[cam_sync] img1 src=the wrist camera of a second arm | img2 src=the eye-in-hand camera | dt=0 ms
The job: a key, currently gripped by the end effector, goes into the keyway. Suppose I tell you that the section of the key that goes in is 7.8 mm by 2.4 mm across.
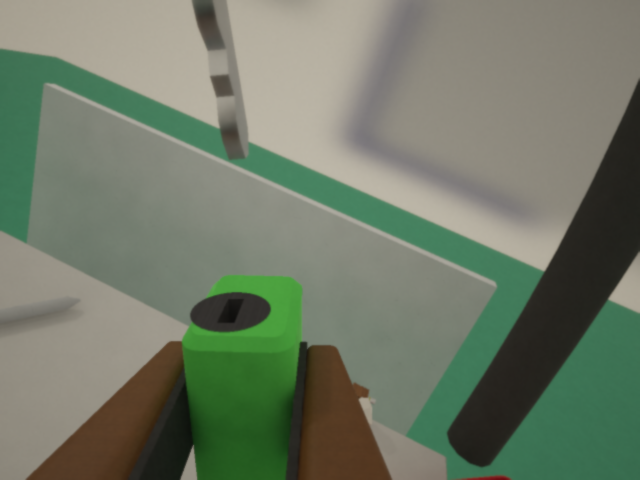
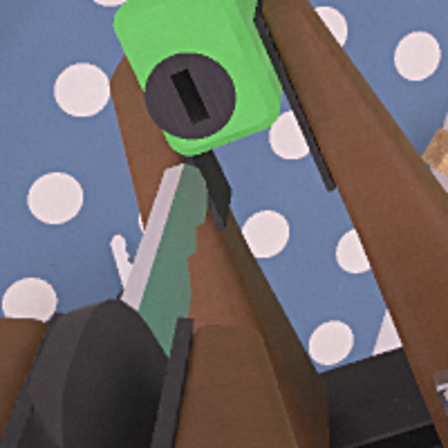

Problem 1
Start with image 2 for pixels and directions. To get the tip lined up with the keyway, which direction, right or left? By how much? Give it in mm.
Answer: left, 4.0 mm
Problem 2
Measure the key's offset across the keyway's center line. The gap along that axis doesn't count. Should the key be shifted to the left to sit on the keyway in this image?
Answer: Yes
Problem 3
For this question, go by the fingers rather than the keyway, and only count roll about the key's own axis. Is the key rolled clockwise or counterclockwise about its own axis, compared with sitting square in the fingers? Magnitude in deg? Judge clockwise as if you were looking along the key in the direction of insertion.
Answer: counterclockwise, 24°
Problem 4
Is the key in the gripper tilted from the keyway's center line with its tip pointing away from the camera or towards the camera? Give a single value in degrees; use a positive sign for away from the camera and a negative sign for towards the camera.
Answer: -10
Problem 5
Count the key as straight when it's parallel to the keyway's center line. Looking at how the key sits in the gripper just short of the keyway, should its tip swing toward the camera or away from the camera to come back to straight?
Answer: Its tip should swing 10° away from the camera.
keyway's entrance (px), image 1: (231, 310)
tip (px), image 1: (238, 156)
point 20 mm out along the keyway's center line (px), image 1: (224, 199)
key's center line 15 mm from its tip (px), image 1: (218, 43)
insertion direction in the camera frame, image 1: [-0.02, 0.94, 0.34]
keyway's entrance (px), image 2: (190, 96)
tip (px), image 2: (193, 178)
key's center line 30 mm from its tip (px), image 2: (140, 359)
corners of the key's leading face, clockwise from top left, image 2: (180, 173), (198, 168), (206, 183), (188, 188)
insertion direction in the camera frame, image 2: [0.05, -0.32, 0.95]
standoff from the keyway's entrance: 27.1 mm
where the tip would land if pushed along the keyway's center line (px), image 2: (216, 104)
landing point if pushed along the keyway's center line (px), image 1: (246, 318)
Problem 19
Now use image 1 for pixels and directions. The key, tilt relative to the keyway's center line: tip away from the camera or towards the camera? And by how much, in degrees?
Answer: away, 6°
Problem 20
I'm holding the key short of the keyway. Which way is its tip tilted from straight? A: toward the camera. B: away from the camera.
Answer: B
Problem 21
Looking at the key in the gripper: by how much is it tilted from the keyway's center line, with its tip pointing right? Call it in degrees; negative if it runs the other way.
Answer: 8
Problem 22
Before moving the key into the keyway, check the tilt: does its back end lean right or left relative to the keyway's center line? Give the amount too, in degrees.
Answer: left, 8°
